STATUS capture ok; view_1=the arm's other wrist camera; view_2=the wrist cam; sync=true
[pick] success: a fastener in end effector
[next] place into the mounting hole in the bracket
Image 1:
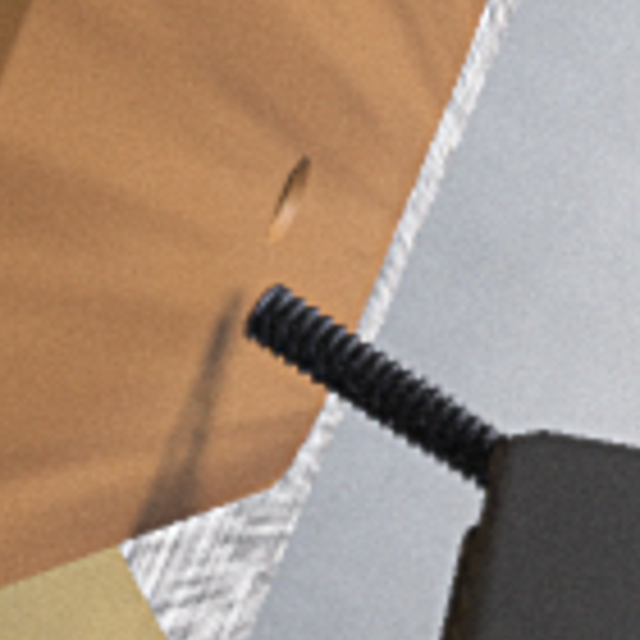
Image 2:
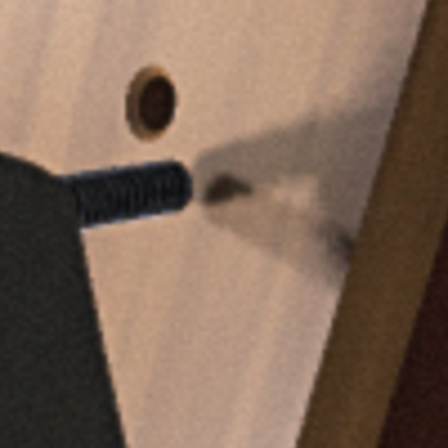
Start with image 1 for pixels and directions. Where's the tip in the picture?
[261, 309]
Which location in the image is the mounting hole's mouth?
[290, 199]
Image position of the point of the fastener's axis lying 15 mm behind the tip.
[473, 449]
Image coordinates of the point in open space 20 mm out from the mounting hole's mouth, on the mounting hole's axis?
[590, 324]
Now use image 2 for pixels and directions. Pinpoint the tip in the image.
[173, 185]
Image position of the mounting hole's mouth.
[150, 103]
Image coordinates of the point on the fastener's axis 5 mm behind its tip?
[127, 193]
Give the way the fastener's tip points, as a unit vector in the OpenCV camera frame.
[0.75, -0.07, 0.66]
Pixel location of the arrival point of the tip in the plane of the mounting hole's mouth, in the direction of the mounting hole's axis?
[192, 187]
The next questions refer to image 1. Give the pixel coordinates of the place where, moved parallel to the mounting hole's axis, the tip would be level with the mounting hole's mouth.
[232, 297]
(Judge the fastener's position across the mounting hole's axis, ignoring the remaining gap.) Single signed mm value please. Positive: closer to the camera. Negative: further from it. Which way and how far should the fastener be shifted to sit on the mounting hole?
-4.2
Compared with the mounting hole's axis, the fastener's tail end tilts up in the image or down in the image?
Down
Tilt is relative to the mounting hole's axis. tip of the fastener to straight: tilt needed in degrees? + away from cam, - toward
-5°
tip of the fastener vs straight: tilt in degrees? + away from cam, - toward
+5°
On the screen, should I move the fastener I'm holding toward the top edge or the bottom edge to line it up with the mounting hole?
top
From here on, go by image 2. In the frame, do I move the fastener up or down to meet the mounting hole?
up
